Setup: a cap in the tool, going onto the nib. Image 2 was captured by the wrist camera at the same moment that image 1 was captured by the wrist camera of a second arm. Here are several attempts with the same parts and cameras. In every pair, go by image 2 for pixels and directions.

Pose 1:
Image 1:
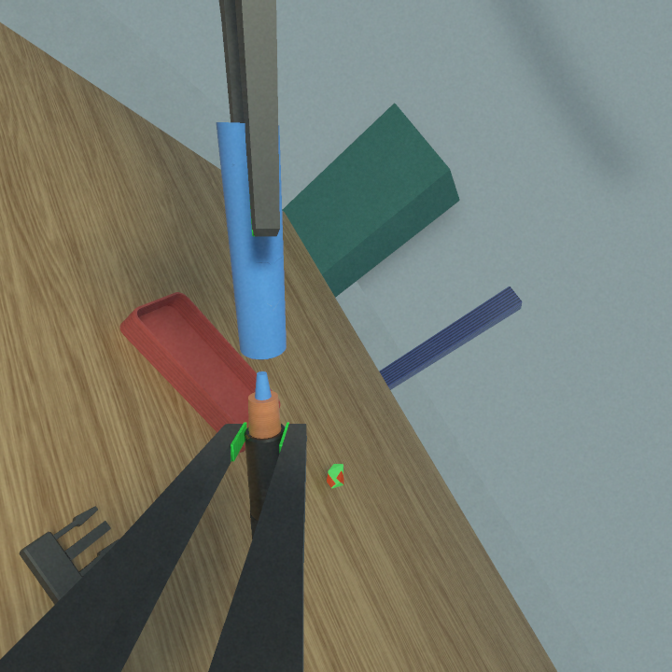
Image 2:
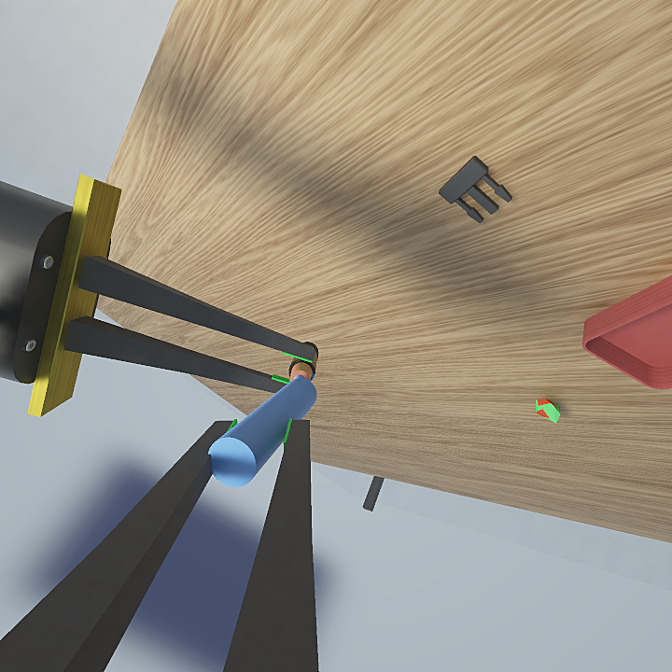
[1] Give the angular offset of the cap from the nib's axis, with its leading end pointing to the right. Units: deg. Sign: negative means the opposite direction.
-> 13
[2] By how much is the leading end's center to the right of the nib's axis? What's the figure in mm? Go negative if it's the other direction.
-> 2.2
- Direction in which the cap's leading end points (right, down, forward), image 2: [0.22, -0.15, 0.97]

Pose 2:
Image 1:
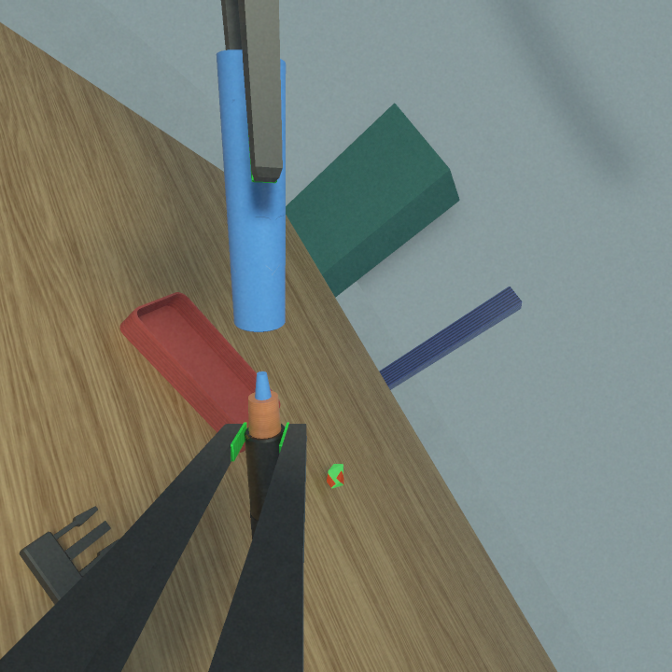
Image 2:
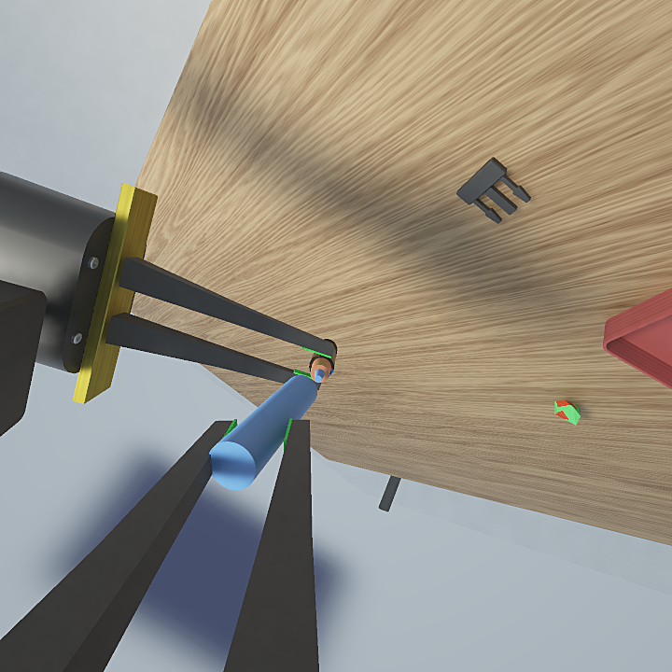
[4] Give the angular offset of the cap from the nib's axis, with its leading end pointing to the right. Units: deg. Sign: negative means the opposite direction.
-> 10
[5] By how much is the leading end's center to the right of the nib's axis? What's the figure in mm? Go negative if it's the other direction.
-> -5.2
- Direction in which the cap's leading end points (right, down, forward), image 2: [0.22, -0.19, 0.96]

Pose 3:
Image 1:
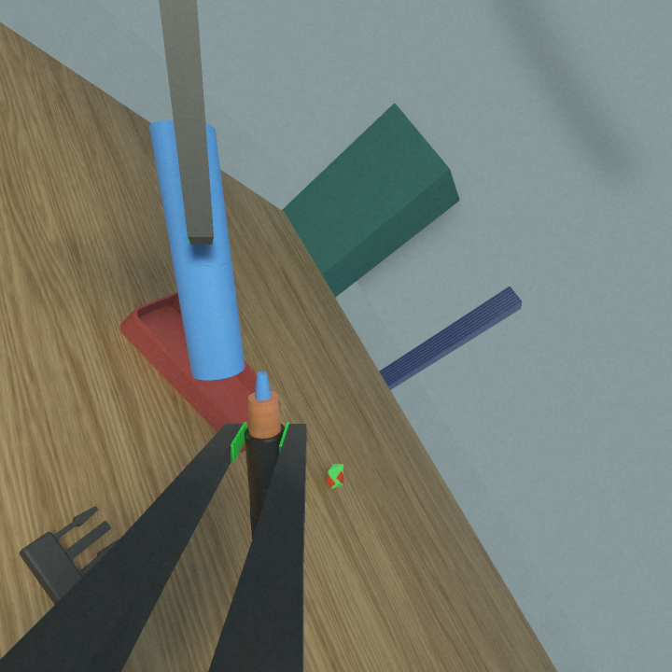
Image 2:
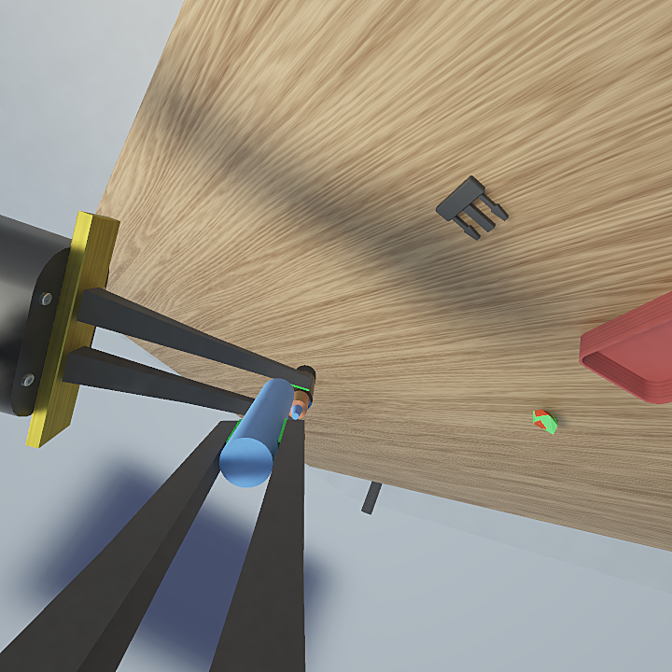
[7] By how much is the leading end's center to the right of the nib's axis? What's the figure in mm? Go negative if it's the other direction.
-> -9.9
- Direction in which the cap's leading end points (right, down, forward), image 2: [-0.02, -0.14, 0.99]
